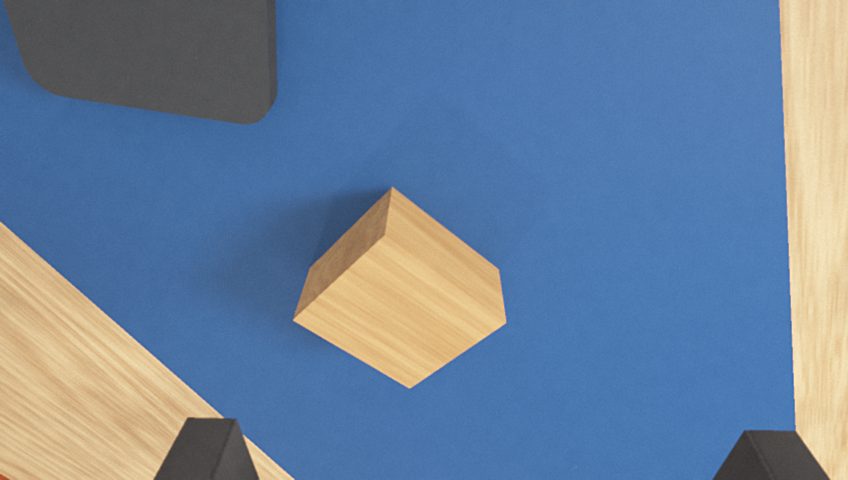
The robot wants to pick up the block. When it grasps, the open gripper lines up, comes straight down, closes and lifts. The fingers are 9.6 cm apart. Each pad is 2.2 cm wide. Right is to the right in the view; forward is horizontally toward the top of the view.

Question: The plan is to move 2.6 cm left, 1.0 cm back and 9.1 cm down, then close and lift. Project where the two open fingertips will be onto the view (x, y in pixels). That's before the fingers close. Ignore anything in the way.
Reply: [261, 230] and [526, 234]

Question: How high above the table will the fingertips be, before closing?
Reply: 2.2 cm

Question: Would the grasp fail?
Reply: Yes
